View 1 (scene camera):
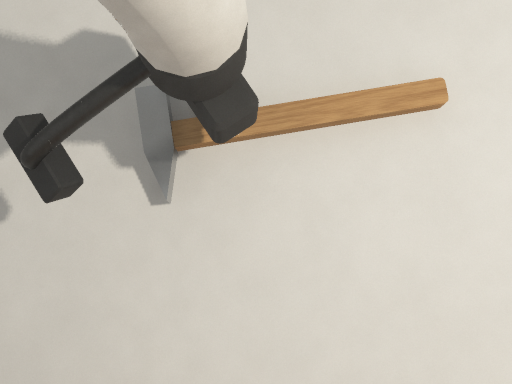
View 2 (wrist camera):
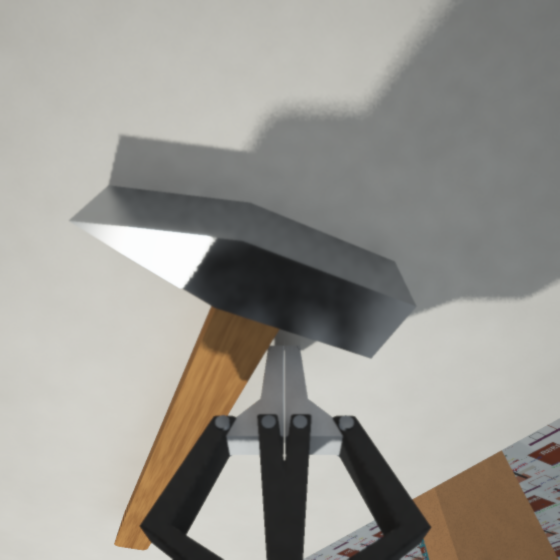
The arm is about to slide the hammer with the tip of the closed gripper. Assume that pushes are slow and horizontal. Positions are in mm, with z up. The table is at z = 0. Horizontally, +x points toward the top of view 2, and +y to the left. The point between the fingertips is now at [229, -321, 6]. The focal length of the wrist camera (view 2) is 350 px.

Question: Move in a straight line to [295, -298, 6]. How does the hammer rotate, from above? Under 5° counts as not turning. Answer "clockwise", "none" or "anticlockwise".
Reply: clockwise
